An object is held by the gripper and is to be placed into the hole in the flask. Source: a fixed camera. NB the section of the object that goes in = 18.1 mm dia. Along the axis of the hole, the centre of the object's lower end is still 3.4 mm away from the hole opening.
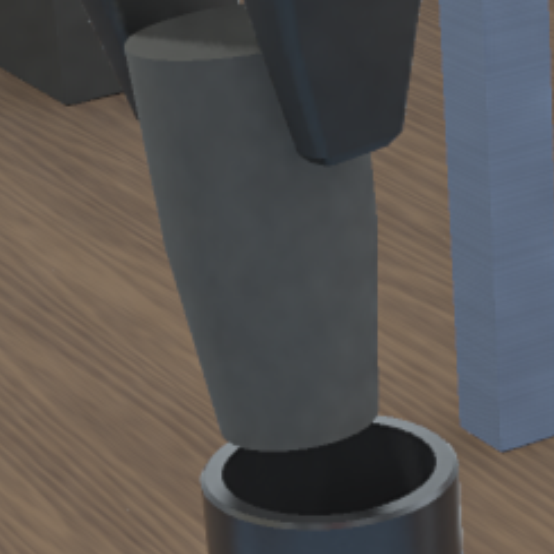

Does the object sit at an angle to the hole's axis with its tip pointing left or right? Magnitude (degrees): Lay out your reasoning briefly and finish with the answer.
Tip at (299, 420)
30 mm back along its center line: (248, 82)
If it were straight, that would be at (273, 86)
The difference has a component of 24.3 px left
At about 12.21 px/mm, that's 24.3 / 12.21 = 2.0 mm
Its upper end leans asin(2.0 / 30) = 4° that way, so its tip points right
Answer: 4° right
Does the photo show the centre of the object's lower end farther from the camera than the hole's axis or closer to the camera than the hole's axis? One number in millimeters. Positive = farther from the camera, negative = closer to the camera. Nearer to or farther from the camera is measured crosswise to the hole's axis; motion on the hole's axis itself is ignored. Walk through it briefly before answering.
Tip at (299, 420), hole at (328, 466)
Gap along the axis ≈ 3.4 mm
Pushed straight in, it lands at (302, 455)
Its miss has a component of 13.1 px farther from the camera
Scale that way ≈ 5.01 px/mm
Offset = 13.1 / 5.01 = 2.6 mm
Answer: 2.6
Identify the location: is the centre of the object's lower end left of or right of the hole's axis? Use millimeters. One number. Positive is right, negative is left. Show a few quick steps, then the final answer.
Tip at (299, 420), hole at (328, 466)
Gap along the axis ≈ 3.4 mm
Pushed straight in, it lands at (302, 455)
Its miss has a component of 25.6 px left
Scale that way ≈ 11.52 px/mm
Offset = 25.6 / 11.52 = 2.2 mm
Answer: -2.2
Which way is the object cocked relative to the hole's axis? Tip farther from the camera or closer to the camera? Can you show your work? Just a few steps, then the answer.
Tip at (299, 420)
30 mm back along its center line: (248, 82)
If it were straight, that would be at (273, 86)
The difference has a component of 7.8 px farther from the camera
At about 3.79 px/mm, that's 7.8 / 3.79 = 2.1 mm
Its upper end leans asin(2.1 / 30) = 4° that way, so its tip points closer to the camera
Answer: Closer
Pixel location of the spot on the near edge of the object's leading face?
(301, 449)
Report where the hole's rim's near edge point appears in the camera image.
(333, 514)
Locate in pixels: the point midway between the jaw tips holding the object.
(267, 136)
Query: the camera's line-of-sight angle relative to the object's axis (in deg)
69
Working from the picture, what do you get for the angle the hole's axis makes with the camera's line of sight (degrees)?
64
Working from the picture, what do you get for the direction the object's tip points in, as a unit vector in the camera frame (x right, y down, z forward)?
[0.13, 0.91, 0.40]
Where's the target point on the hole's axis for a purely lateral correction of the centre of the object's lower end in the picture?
(326, 430)
